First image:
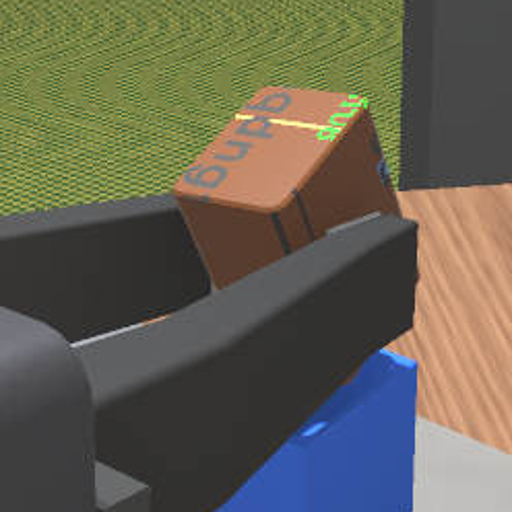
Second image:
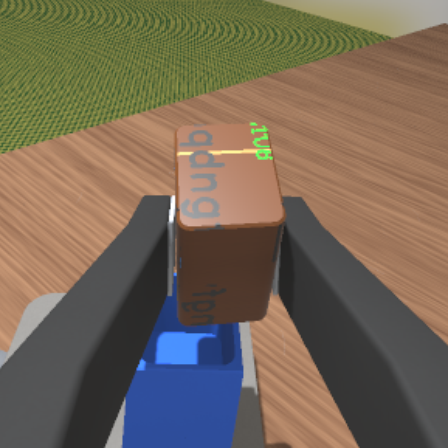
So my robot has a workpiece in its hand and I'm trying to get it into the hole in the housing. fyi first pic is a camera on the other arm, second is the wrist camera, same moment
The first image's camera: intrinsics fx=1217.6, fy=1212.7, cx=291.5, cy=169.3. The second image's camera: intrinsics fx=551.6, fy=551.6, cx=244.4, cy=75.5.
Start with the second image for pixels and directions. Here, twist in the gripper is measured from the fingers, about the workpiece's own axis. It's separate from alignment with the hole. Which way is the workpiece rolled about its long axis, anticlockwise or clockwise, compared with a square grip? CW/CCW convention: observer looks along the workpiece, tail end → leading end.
anticlockwise
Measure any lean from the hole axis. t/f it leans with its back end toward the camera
true
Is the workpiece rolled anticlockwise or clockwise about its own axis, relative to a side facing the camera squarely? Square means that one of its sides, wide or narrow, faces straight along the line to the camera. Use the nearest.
anticlockwise
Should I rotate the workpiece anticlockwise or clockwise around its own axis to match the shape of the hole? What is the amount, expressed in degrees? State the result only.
clockwise, 4.0°
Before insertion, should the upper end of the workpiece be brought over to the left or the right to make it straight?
right
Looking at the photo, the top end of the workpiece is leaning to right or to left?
left
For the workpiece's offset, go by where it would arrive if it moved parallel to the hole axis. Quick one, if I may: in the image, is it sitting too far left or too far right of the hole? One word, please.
right
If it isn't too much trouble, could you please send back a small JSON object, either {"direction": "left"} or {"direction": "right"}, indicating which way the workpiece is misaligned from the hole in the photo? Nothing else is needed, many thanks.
{"direction": "right"}
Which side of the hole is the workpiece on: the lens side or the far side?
the far side
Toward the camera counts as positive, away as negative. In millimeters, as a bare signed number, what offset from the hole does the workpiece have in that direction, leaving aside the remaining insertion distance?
-1.5
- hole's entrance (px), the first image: x=302, y=377
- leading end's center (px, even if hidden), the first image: x=334, y=317
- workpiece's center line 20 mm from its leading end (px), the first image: x=306, y=239
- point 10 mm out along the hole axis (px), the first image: x=302, y=333
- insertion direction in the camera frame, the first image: [0.01, 0.92, 0.40]
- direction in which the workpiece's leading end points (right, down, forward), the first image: [0.28, 0.77, 0.57]
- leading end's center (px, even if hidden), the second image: x=218, y=270
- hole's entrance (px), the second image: x=187, y=316
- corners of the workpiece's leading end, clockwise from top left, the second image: x=177, y=227, x=251, y=223, x=265, y=319, x=180, y=326
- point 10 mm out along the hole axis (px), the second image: x=191, y=287
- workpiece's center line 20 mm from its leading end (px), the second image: x=222, y=227
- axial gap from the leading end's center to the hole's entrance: 15.8 mm
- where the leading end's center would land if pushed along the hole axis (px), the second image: x=212, y=314
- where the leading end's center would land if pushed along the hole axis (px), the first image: x=334, y=387
